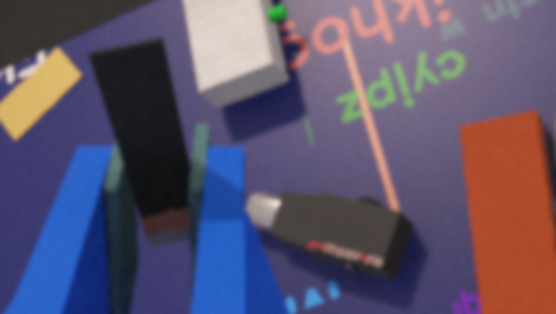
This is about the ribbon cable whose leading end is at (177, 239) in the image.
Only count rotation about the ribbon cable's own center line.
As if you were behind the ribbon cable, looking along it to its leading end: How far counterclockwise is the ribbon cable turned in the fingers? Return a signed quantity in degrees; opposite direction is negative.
12.4
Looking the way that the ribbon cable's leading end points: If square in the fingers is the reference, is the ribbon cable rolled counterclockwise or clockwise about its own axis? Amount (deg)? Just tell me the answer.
Counterclockwise, 12.4°
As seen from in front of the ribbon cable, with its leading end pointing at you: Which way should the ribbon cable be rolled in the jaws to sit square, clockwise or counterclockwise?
Counterclockwise
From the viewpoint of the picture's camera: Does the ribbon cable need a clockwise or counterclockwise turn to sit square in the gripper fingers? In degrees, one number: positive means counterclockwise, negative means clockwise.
-12.4
